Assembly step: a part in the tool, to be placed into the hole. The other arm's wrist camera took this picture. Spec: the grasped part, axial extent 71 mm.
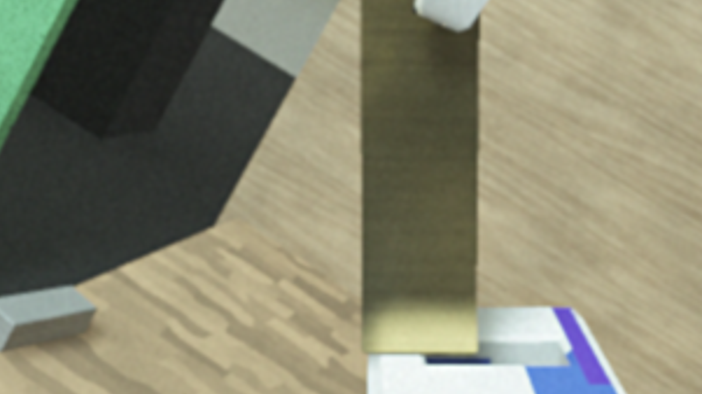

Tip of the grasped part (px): [418, 348]
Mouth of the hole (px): [494, 349]
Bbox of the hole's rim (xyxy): [422, 336, 572, 364]
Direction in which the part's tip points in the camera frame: [0.00, 0.99, 0.12]
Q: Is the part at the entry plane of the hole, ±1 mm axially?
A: Yes
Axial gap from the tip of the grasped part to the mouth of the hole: 0.1 mm
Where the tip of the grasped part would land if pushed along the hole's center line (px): [418, 349]
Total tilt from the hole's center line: 0 deg
